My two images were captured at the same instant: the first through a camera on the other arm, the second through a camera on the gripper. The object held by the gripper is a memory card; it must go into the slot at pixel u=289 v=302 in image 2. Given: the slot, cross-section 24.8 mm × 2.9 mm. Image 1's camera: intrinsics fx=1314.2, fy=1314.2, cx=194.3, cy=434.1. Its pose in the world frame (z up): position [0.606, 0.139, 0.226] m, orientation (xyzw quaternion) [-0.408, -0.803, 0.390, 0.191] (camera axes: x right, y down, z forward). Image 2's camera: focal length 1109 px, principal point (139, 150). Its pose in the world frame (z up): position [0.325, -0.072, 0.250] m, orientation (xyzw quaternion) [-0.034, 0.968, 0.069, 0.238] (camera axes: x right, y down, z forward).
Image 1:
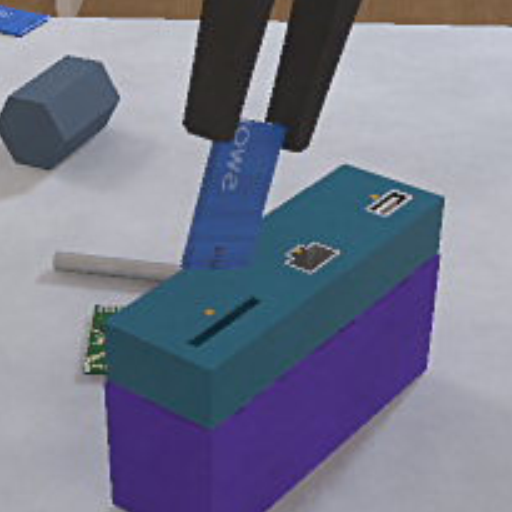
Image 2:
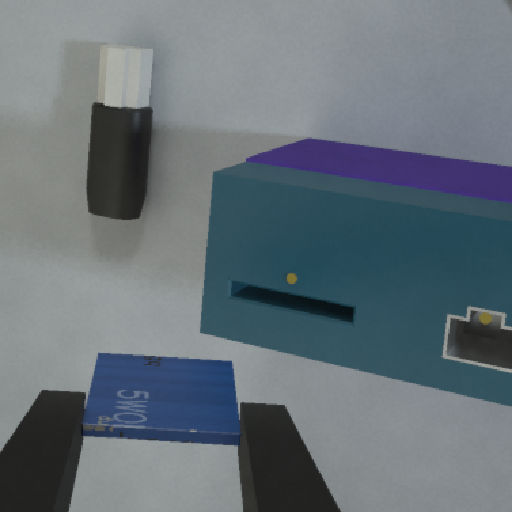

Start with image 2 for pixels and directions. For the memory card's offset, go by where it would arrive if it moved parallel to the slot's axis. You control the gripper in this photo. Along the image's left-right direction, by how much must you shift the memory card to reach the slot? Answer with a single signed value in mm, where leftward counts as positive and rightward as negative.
-14.7 mm
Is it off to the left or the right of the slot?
left
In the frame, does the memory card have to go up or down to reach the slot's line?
It has to go up in the frame.
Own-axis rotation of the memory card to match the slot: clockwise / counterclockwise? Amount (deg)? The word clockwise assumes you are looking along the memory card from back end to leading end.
clockwise, 1.5 degrees
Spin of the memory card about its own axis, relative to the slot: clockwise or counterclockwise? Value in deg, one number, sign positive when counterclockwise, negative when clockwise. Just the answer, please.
1.5
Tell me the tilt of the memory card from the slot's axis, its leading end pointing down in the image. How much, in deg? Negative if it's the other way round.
-1.3
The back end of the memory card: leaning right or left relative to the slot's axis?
right
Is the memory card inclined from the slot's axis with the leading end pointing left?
yes
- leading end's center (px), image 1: (215, 268)
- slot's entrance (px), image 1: (224, 320)
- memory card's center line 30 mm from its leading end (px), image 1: (251, 130)
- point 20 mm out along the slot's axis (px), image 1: (225, 246)
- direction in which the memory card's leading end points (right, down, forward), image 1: [-0.25, 0.92, 0.30]
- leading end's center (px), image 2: (164, 361)
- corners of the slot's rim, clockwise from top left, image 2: (230, 282), (353, 308), (351, 323), (229, 296)
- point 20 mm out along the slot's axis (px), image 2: (250, 329)
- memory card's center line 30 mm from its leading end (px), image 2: (161, 429)
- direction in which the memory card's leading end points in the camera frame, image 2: [0.04, -0.16, 0.99]
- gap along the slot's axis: 24.1 mm
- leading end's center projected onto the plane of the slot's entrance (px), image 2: (218, 327)
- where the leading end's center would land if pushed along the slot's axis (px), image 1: (215, 359)
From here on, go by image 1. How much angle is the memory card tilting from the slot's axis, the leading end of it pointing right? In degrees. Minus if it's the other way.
-14.8
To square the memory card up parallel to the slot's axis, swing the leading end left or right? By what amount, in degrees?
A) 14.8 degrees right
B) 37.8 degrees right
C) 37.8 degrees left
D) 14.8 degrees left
A
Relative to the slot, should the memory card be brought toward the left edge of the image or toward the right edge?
It should be brought toward the right edge.
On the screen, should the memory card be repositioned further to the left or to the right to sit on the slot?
It should be repositioned further to the right.
